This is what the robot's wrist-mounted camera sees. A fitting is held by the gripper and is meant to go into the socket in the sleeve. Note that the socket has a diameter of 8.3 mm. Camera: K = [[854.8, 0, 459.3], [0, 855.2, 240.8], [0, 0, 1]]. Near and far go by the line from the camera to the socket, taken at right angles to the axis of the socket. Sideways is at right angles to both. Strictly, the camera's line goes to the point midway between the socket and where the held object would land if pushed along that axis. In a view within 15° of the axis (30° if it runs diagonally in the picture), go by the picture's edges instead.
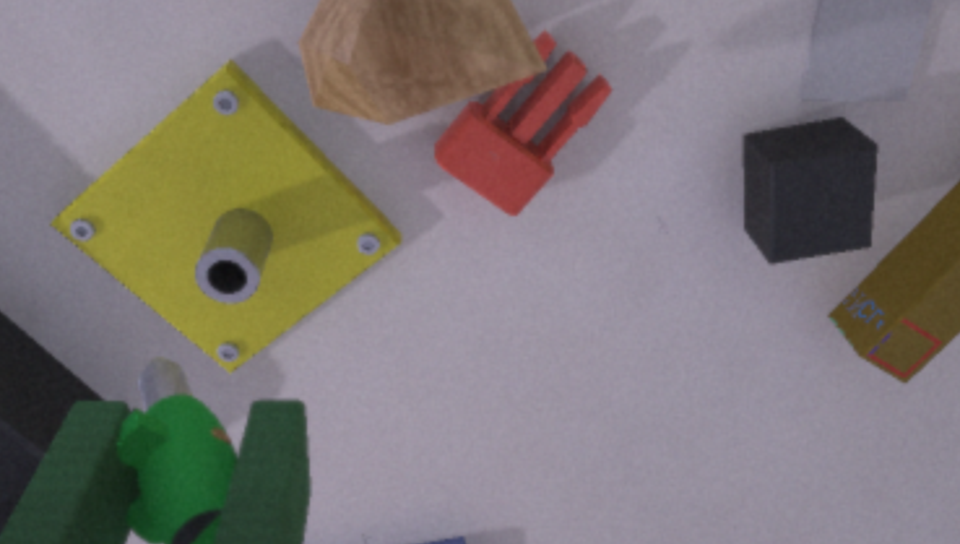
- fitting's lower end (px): (157, 364)
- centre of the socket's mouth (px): (227, 277)
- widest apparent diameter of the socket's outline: 41 px
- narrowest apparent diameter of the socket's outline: 33 px
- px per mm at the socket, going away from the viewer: 4.1
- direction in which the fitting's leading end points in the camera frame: [-0.44, -0.46, 0.77]
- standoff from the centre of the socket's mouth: 30.5 mm
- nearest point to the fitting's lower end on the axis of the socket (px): (193, 364)
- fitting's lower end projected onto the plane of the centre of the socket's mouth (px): (196, 277)
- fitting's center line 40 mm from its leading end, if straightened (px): (79, 540)
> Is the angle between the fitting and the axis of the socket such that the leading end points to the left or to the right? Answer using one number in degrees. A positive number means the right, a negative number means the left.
-22
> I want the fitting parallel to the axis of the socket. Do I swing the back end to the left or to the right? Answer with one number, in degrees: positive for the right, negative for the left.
-22
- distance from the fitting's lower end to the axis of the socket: 6.3 mm
